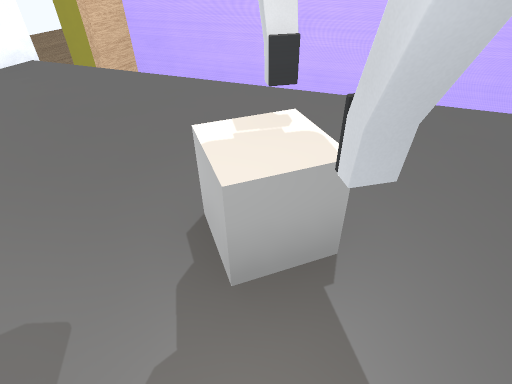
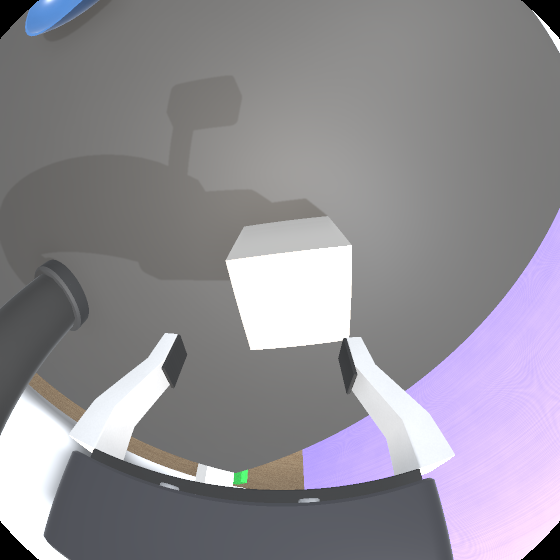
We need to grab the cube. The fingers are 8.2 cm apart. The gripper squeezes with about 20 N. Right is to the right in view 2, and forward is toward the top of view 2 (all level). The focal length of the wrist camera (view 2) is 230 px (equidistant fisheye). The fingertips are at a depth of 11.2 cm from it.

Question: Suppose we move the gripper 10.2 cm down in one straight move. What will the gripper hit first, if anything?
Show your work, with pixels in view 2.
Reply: Path of the gripper's tip: [260, 349] to [269, 263]
Height above the table: 7.8 cm to -2.4 cm
After 1.8 cm, a finger hits the cube at [333, 335].
Answer: The cube

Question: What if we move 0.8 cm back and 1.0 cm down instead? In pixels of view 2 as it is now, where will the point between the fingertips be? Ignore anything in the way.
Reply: [262, 346]

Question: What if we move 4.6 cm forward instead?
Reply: [254, 265]

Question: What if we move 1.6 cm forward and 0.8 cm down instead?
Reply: [259, 314]

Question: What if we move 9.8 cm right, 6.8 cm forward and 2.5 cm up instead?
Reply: [508, 246]

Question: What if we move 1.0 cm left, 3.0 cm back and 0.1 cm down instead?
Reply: [246, 382]

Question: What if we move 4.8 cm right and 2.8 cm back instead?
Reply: [344, 379]

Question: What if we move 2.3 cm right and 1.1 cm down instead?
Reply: [304, 334]

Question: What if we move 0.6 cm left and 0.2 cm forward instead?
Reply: [247, 346]
